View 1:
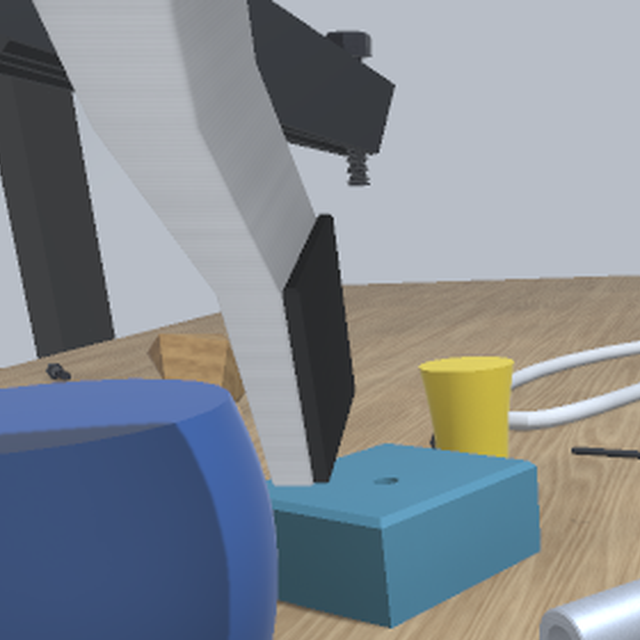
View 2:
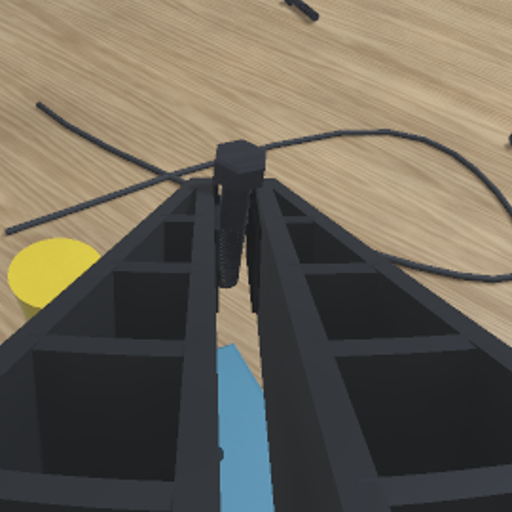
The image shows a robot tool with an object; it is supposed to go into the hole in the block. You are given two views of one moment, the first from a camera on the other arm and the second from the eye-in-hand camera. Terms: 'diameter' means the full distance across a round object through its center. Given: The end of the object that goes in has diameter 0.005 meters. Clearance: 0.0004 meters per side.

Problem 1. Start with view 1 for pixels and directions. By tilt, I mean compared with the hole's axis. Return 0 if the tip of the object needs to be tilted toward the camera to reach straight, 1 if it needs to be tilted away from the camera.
0
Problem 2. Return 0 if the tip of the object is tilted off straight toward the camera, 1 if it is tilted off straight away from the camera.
1
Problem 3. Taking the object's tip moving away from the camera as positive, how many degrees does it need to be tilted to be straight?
-2.6°
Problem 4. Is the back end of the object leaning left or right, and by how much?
Right, 1.7°
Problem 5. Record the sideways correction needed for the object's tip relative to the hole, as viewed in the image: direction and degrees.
Right, 1.7°
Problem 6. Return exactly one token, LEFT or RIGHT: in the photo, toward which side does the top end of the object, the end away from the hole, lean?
RIGHT
